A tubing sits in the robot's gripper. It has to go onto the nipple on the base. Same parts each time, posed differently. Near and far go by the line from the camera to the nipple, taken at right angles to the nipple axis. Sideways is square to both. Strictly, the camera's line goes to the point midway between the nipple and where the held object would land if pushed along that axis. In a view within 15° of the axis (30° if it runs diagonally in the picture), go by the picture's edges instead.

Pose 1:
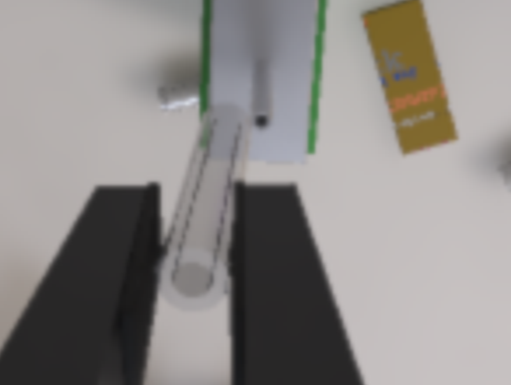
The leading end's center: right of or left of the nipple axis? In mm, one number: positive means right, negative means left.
-6.3
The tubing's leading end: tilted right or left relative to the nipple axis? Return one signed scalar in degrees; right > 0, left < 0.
+2
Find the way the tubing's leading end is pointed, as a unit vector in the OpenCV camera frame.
[0.04, -0.38, 0.92]
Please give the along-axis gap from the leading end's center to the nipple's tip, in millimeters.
2.4

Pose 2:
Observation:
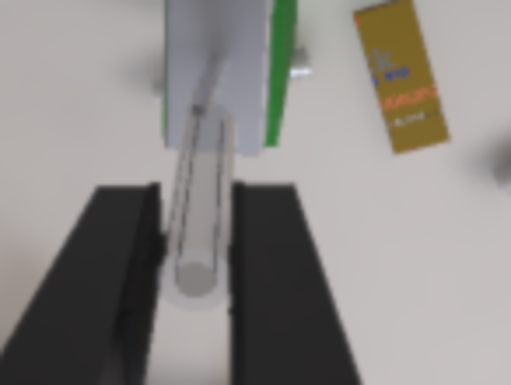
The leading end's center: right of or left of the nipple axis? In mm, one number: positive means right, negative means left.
+3.1
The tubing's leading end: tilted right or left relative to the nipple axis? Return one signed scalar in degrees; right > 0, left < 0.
-6
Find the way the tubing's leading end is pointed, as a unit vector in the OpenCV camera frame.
[-0.02, -0.38, 0.92]
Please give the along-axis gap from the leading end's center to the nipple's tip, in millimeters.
5.5
